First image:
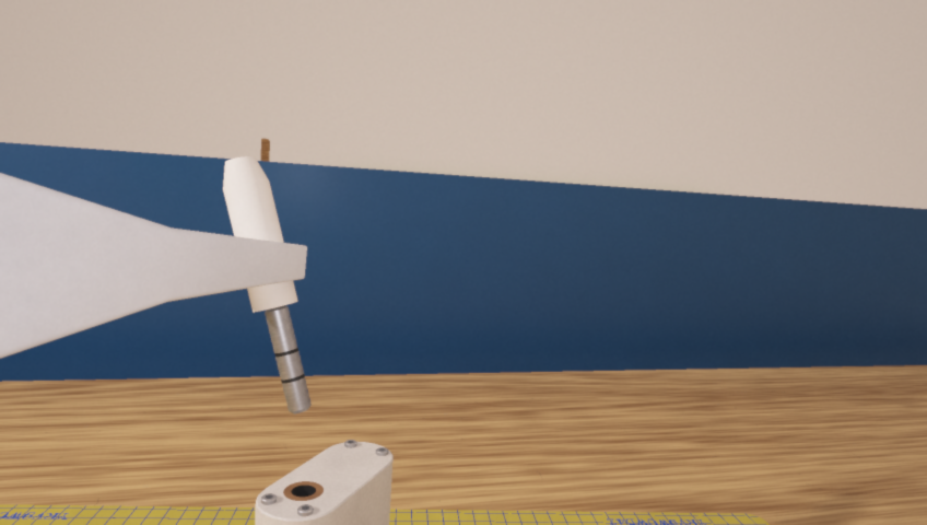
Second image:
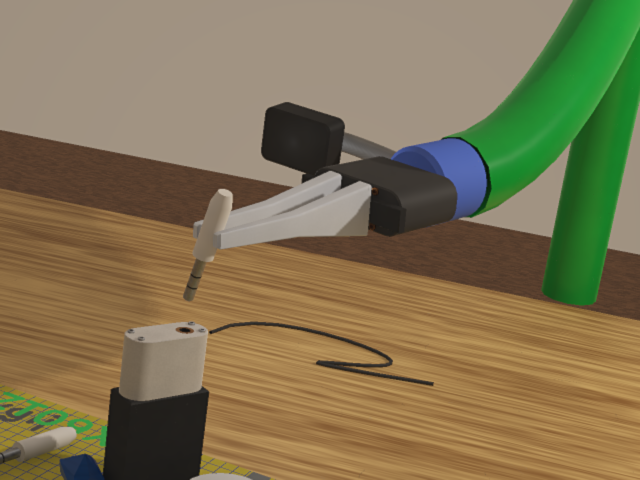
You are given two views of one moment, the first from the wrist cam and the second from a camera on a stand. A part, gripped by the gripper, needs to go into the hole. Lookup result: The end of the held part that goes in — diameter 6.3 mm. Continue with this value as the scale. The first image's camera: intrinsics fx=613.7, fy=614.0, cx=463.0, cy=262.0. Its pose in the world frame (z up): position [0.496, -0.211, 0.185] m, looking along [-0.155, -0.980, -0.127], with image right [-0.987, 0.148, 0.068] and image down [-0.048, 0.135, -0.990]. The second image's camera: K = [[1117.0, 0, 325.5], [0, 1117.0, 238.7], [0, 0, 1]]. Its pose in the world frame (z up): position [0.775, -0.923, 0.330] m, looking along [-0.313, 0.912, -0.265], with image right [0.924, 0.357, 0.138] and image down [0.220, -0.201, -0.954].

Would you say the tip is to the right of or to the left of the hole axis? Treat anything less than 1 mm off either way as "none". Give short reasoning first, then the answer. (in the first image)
Tip at (300, 410), hole at (303, 490)
Gap along the axis ≈ 21.0 mm
Pushed straight in, it lands at (298, 482)
Its miss has a component of 5.7 px to the left
Scale that way ≈ 3.7 px/mm
Offset = 5.7 / 3.7 = 1.5 mm
Answer: left
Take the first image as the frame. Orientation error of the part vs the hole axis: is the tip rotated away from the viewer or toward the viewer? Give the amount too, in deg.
9° toward
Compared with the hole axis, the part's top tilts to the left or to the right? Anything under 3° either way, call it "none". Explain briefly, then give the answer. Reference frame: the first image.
Tip at (300, 410)
50 mm back along its center line: (258, 235)
If it were straight, that would be at (307, 232)
The difference has a component of 49.7 px to the left
At about 3.83 px/mm, that's 49.7 / 3.83 = 13.0 mm
Its top leans asin(13.0 / 50) = 15° that way, so its tip points to the right
Answer: left
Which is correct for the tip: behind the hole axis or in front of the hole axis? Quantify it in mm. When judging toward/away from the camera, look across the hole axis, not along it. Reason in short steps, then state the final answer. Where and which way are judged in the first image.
The first image: tip at (300, 410), hole at (303, 490)
The second image: tip at (187, 299), hole at (184, 330)
Let g be the gap along the axis, d the offset away from the first image's camera, and s the offset to the right in the first image
s ≈ -1.5 mm
In the first image it looks 21.0 mm out along the axis: 0.88 g + 0.47 d = 21.0
In the second image it looks 17.7 mm out along the axis: 0.93 g - 0.33 d + 0.13 s = 17.7
Solving: g = 21.1 mm, d = 5.2 mm
Answer: 5.2 mm behind
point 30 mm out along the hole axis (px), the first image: (307, 386)
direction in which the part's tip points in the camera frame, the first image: [0.22, 0.97, 0.05]
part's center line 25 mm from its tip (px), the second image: (200, 262)
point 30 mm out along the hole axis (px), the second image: (190, 281)
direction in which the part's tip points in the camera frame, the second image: [-0.34, 0.83, 0.45]
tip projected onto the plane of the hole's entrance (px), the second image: (183, 333)
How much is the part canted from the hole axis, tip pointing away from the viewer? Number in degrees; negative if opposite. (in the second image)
13
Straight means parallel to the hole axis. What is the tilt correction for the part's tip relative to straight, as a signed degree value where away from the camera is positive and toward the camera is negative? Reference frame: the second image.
-13°
